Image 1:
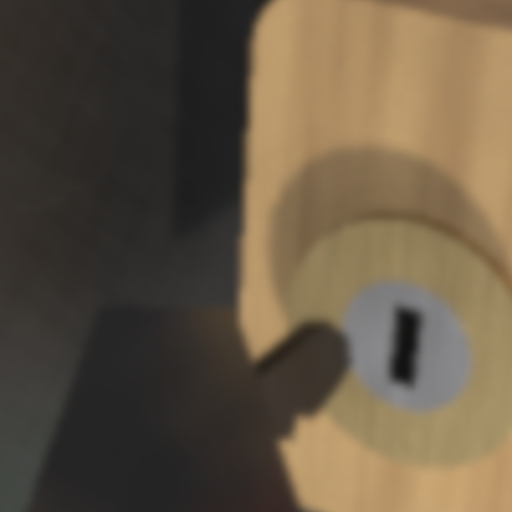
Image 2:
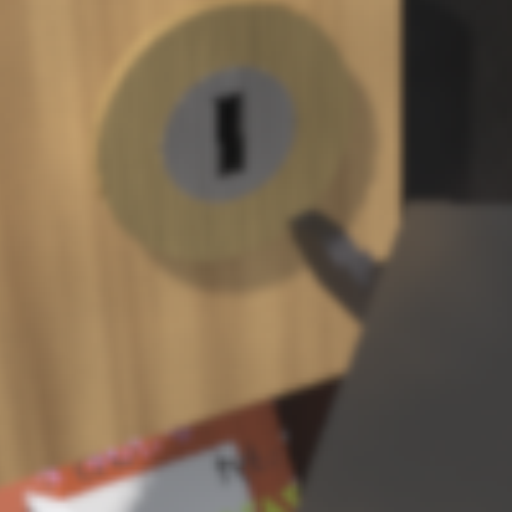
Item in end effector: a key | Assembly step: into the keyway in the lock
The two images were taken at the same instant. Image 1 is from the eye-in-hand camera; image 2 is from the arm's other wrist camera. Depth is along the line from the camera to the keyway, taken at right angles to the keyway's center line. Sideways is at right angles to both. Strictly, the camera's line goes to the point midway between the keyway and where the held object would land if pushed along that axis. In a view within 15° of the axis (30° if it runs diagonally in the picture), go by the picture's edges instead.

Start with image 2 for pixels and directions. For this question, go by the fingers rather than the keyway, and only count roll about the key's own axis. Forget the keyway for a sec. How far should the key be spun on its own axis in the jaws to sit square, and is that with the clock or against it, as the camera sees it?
13.3 degrees with the clock
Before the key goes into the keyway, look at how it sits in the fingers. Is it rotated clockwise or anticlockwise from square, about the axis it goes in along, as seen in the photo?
It's rotated anticlockwise from square.
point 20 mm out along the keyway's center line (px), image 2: (326, 223)
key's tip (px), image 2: (301, 224)
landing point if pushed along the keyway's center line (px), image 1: (395, 301)
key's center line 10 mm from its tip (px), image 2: (351, 273)
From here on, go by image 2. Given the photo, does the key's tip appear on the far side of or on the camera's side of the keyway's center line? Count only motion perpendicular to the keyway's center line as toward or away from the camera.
far side
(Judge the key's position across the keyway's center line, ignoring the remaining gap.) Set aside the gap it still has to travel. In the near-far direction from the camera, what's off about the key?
It's too far from the camera.
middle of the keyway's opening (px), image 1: (405, 346)
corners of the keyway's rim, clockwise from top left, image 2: (213, 97), (242, 90), (246, 171), (218, 179)
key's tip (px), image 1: (339, 349)
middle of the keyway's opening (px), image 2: (230, 135)
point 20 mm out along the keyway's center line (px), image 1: (308, 432)
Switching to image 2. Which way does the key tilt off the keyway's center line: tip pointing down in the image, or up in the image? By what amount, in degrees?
up, 1.2 degrees
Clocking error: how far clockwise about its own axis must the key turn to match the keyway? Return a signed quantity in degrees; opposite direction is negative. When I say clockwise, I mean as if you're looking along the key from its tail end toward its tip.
13.3
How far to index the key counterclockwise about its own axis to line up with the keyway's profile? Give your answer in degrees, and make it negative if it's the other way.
-13.3
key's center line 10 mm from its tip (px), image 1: (288, 391)
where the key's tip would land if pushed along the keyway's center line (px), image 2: (246, 173)
